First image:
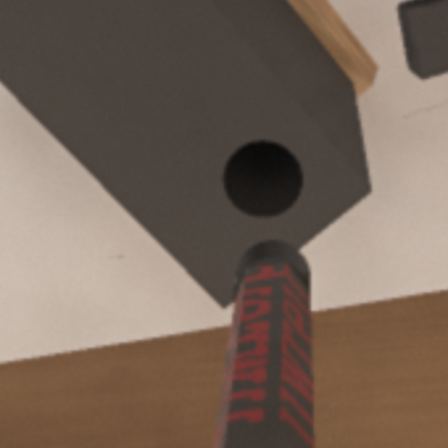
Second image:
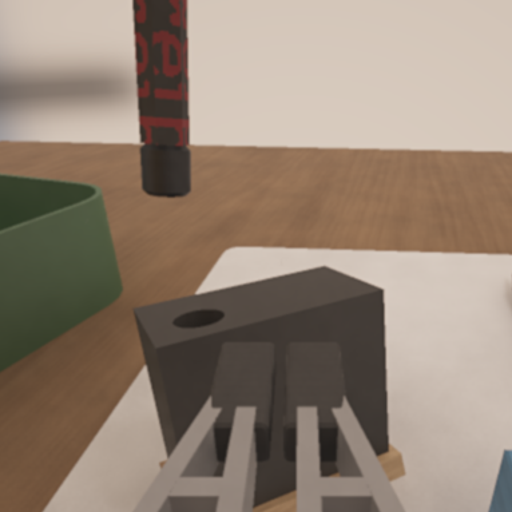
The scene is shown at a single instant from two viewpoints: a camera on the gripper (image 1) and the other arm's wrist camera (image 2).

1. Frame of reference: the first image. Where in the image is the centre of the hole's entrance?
(263, 179)

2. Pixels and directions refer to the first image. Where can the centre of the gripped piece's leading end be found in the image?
(273, 275)

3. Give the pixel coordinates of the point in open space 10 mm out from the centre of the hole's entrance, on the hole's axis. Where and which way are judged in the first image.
(263, 206)

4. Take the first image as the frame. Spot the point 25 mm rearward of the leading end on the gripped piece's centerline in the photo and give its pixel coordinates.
(269, 339)

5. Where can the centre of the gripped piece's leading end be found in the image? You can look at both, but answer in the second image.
(167, 194)

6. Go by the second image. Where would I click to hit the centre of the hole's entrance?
(198, 318)

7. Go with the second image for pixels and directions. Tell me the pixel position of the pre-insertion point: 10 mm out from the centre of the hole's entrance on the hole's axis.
(191, 277)

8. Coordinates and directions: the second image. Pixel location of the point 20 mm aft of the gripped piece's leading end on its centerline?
(163, 91)

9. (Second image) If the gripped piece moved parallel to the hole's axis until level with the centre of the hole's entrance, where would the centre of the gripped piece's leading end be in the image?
(190, 320)

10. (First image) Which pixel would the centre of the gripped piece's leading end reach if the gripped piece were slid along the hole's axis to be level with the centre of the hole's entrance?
(272, 189)

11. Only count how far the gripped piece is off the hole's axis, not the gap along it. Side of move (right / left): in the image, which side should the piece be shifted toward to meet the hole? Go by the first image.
Left

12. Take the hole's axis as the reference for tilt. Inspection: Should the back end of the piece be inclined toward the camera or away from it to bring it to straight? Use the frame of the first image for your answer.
The back end should be inclined 9° away from the camera.

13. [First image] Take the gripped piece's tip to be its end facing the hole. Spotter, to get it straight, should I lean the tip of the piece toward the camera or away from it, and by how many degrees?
Toward the camera, 9°

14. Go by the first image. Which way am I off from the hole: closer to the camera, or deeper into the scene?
Deeper into the scene.

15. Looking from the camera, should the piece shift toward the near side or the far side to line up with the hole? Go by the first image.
Near side
